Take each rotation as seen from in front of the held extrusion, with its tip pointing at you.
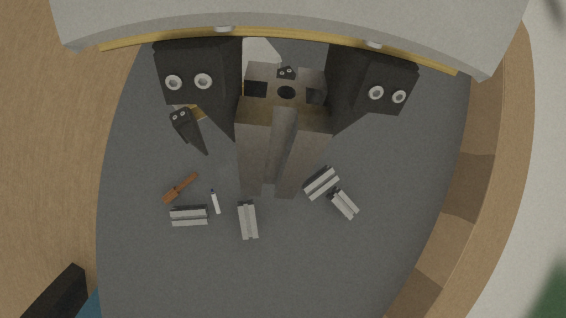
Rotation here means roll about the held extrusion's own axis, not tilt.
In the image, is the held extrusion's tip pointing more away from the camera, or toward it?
away
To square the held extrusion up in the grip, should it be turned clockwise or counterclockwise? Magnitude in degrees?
5 degrees clockwise
